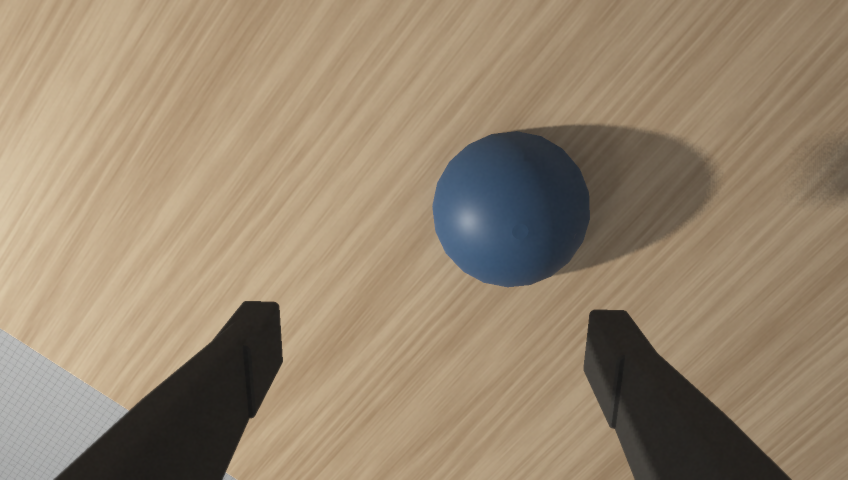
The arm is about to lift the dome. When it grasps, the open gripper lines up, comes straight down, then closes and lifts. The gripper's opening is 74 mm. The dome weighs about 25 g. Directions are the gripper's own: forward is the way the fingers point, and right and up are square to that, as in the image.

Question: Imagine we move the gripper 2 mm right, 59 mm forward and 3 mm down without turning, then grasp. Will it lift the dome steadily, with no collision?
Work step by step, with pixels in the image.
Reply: Open fingertips: [333, 263] and [549, 268]
Their height above the table: 12 mm
Way in: a finger hits the dome at [559, 255].
Answer: No
